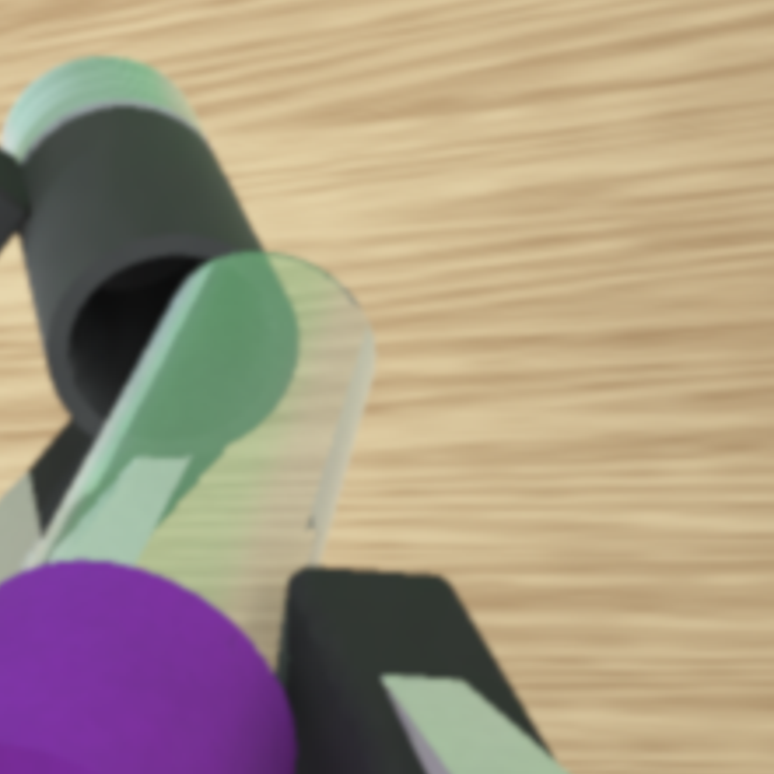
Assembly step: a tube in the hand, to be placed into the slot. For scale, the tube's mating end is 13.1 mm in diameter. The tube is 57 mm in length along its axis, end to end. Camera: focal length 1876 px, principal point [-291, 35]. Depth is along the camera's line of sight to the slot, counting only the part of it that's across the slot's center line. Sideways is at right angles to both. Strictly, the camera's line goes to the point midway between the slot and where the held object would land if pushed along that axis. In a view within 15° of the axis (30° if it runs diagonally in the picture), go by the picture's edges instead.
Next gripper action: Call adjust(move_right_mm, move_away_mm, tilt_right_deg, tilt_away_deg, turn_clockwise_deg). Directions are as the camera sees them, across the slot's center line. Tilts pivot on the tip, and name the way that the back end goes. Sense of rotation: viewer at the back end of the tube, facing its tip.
adjust(-6.5, 4.2, 19, 11, 0)

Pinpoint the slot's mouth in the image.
[172, 349]

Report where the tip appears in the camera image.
[271, 339]

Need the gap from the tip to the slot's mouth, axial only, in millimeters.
10.9 mm

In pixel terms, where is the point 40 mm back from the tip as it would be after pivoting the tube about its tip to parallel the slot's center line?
[466, 752]

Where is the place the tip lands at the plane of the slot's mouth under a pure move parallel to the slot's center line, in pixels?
[238, 268]

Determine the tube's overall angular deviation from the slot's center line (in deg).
21 deg

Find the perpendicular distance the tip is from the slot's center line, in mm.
7.7 mm
